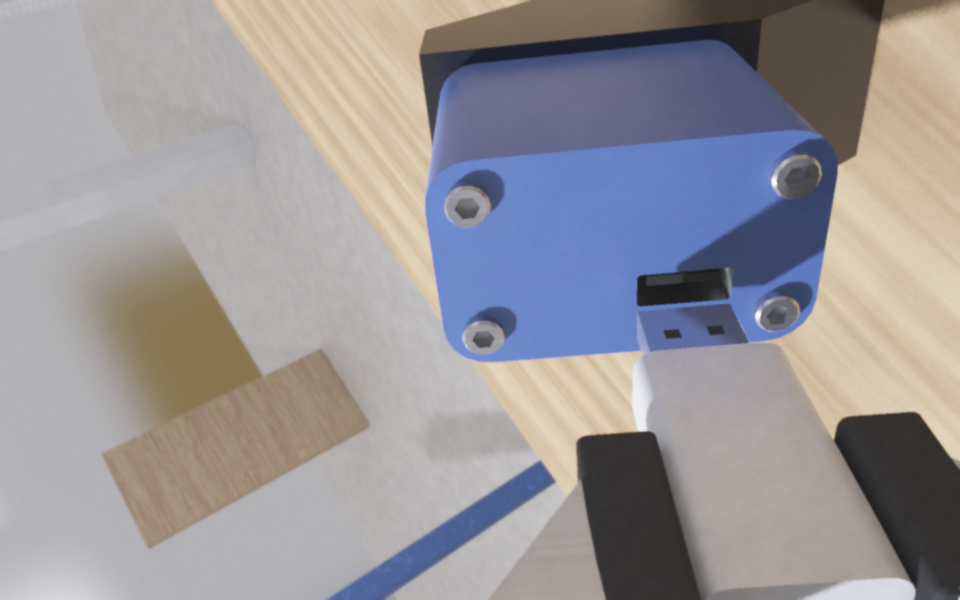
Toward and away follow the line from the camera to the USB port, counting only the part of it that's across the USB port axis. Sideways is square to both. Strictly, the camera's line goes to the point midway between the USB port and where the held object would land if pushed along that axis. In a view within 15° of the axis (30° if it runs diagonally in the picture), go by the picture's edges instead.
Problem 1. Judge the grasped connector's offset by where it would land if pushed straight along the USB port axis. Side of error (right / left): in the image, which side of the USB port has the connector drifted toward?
Left

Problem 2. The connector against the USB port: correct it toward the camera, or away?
toward the camera

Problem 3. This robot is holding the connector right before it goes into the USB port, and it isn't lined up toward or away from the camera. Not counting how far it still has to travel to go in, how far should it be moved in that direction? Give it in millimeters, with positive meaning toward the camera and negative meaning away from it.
+1.9 mm
